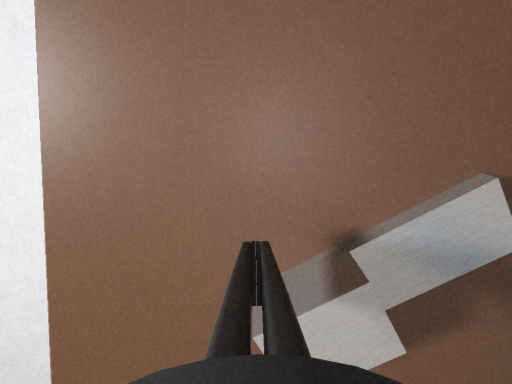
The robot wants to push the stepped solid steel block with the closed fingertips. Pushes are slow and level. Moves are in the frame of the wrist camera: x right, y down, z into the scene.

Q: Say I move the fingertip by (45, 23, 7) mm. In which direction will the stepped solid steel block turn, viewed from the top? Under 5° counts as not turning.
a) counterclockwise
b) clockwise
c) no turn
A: c
